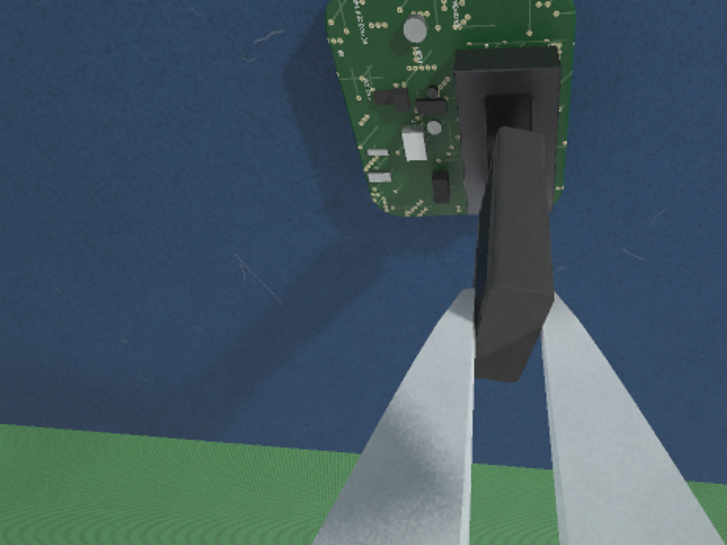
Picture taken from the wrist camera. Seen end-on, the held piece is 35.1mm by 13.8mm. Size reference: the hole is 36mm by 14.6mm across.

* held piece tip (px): (509, 179)
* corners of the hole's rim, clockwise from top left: (483, 97), (532, 95), (530, 194), (488, 196)
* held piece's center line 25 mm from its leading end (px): (508, 231)
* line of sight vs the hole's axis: 32°
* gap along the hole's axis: 10 mm
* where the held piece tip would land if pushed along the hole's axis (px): (508, 160)
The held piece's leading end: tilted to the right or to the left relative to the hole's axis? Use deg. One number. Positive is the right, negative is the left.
+2
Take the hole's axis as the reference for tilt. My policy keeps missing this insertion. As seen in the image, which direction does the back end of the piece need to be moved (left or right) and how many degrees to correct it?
Right, 2 degrees
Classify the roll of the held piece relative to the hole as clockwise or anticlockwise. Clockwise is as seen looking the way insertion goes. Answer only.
clockwise
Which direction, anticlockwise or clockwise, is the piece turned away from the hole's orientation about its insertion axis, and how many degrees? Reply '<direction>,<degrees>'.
clockwise,14
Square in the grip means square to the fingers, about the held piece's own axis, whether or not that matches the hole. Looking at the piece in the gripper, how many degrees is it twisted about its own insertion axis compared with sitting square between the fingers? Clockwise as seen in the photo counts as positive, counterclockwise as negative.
14°
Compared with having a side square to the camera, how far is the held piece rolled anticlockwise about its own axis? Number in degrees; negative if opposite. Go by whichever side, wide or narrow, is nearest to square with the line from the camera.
-12
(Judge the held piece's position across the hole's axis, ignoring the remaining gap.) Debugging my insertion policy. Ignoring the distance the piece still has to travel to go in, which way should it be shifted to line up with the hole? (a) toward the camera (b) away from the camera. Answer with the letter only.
a
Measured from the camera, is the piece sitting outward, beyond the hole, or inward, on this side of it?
Outward
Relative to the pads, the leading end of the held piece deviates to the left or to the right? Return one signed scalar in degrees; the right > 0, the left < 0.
+2
